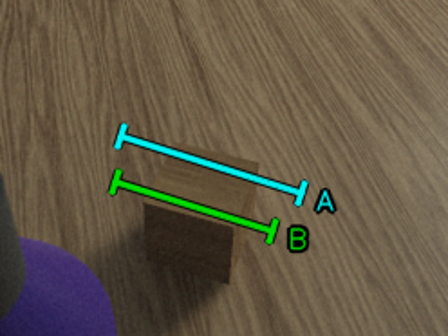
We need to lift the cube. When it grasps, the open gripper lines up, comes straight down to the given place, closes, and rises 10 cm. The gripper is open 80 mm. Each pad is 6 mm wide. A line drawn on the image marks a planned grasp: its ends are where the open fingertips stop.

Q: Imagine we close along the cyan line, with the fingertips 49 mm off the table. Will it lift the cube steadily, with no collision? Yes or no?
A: No
